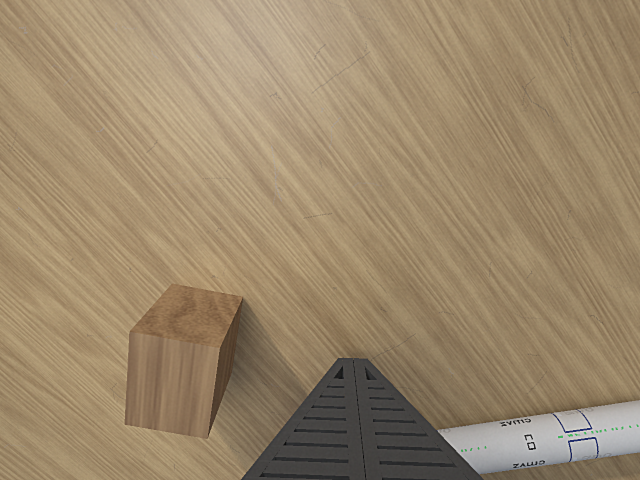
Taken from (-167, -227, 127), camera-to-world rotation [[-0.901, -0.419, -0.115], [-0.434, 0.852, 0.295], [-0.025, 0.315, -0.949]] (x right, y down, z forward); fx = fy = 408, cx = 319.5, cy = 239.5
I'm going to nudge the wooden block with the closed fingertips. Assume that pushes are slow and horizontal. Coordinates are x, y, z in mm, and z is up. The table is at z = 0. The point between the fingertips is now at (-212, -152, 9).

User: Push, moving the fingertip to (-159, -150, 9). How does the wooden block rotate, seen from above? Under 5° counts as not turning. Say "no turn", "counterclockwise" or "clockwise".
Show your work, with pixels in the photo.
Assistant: The push goes from (352, 371) to (205, 315).
In the photo, it goes mostly left.
The center of mass is at (188, 355). Projected to the push's height, it's at (195, 343).
The push's line passes above the center of mass.
Pushing left, above the center of mass, turns it counterclockwise.
Answer: counterclockwise

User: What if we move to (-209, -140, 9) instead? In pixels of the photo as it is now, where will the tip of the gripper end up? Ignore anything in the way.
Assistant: (329, 394)

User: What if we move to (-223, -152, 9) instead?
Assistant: (382, 384)

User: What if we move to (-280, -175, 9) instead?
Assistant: (559, 396)

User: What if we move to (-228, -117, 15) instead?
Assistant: (348, 473)
